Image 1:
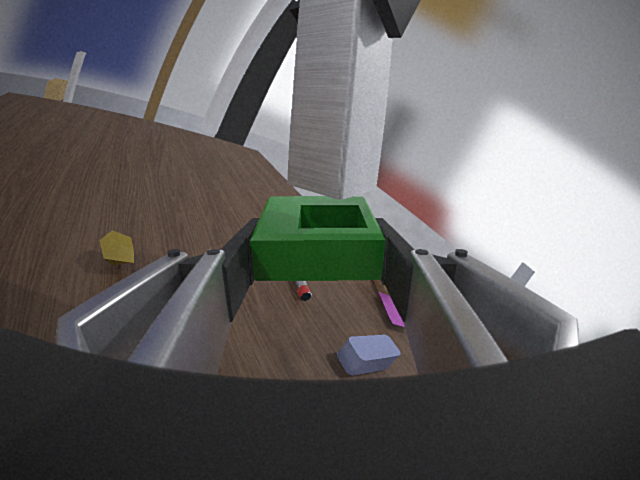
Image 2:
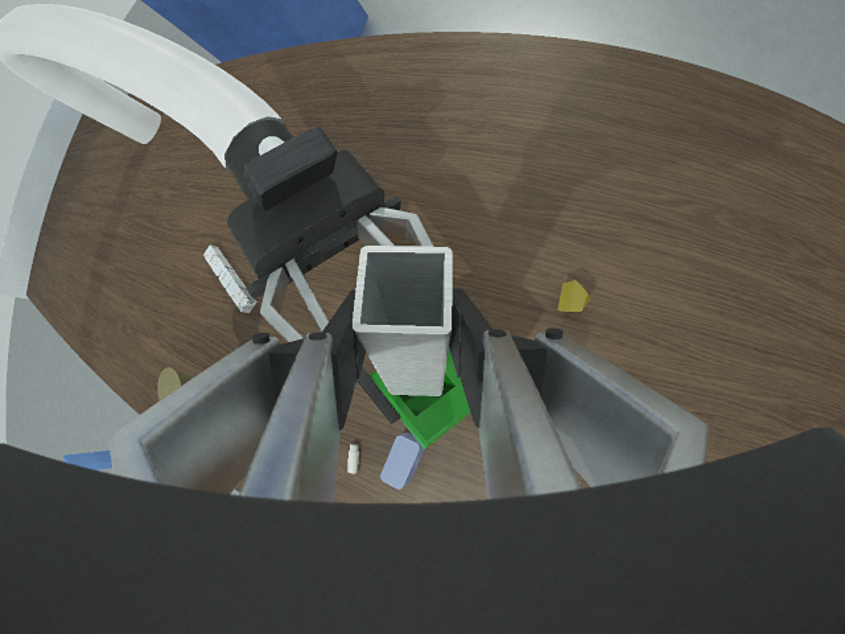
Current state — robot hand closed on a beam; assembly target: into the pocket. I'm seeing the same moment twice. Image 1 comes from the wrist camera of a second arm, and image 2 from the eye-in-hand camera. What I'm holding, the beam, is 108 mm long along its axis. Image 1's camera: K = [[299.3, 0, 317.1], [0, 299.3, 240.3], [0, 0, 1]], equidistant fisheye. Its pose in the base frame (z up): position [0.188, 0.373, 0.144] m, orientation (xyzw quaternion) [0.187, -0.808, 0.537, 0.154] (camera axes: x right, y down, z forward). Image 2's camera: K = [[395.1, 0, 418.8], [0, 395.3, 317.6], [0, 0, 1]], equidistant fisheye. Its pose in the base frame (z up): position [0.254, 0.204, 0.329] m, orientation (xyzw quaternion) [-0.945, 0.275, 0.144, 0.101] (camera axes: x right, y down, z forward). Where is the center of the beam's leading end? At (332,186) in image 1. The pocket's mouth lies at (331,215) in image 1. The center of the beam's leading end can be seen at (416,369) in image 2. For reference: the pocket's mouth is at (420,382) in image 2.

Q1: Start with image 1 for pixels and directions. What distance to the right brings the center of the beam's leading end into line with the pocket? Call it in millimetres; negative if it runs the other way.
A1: -0.2

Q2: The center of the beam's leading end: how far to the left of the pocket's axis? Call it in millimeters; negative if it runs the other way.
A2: -0.2

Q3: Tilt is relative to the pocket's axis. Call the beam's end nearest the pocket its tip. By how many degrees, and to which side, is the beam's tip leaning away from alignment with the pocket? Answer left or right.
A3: 4 degrees, left

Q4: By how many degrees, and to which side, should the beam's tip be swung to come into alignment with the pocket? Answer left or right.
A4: 4 degrees, right

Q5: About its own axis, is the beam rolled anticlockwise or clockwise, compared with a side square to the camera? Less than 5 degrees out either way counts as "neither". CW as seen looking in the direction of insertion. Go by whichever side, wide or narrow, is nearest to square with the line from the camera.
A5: clockwise

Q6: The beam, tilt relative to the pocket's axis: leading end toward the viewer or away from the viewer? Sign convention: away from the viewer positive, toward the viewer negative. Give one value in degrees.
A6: -1

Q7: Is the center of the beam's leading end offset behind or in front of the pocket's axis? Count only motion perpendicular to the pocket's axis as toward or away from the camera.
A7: in front

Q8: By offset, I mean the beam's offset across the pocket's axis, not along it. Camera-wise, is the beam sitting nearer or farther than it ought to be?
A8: nearer
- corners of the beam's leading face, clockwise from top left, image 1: (284,183), (326,175), (377,189), (340,200)
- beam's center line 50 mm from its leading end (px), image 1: (342,73)
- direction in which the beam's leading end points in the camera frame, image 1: [-0.08, 0.90, 0.42]
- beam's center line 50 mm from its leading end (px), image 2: (412,343)
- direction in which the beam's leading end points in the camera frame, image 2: [0.03, 0.36, 0.93]
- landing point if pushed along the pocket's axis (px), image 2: (416,377)
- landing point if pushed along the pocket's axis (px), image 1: (331,218)

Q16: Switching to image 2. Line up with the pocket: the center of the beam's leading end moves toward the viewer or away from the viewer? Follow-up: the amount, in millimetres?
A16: toward, 3.0 mm
